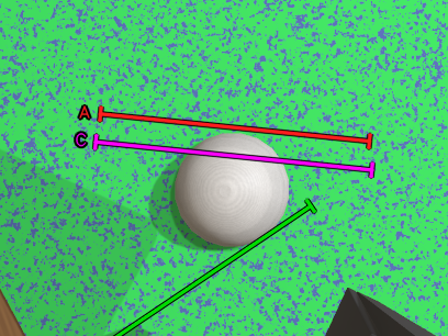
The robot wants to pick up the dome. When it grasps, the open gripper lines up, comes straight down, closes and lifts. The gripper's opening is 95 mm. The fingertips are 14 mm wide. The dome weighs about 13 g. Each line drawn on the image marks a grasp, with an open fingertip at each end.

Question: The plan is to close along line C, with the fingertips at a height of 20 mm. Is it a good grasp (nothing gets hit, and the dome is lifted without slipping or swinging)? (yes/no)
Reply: no
